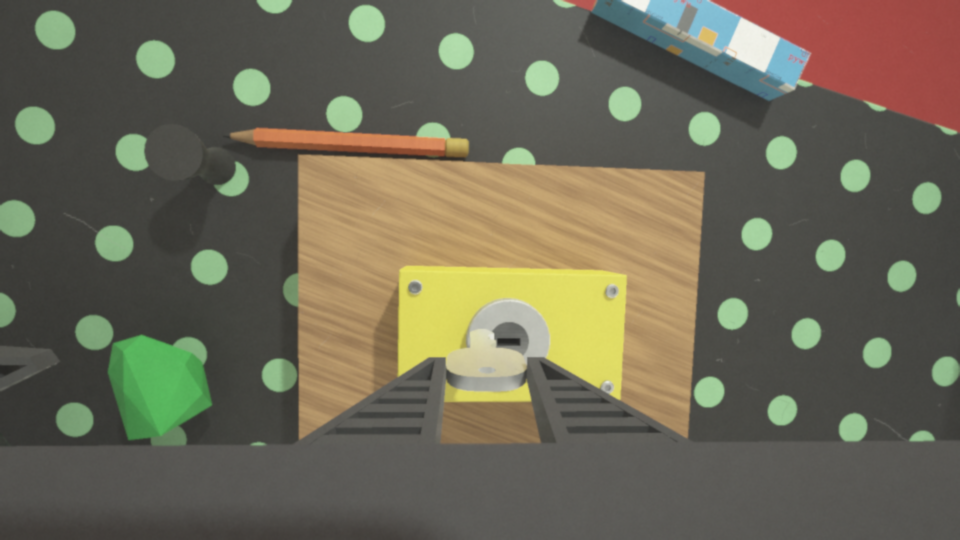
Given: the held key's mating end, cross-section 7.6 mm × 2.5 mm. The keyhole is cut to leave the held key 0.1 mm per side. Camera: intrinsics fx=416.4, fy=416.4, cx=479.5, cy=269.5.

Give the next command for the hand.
Swing the held key's back end 3 degrees to the right and 5 degrees toward the top of the picture, pivoting on its tip. Shift the held key 9.4 mm to the right and 4.5 mm toward the bottom of the picture. Then guide it straight in.
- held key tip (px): (482, 332)
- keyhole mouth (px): (508, 341)
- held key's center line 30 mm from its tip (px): (486, 369)
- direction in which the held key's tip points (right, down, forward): [-0.03, -0.15, 0.99]
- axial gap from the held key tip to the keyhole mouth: 5.6 mm
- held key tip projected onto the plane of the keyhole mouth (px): (480, 329)
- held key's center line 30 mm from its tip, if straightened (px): (491, 359)
